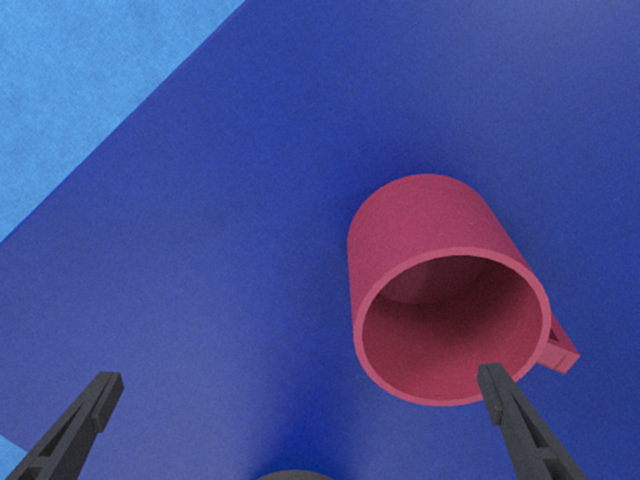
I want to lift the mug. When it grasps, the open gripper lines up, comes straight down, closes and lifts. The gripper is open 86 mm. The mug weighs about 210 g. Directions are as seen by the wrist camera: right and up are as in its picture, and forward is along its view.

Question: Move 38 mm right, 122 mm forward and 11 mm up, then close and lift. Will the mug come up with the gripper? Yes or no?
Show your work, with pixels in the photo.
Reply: Open fingertips: (298, 288) and (480, 284)
Their height above the table: 50 mm
Way in: clear.
The fingers overlap it by 32 mm from their tips.
Width at the pads: 3 mm
Once gripped, the pads press on it about 10° from head-on.
Weight: about 210 g
Center of mass: (441, 279), 45 mm horizontally from the middle of where it's gripped
The pads can hold that.
Answer: Yes
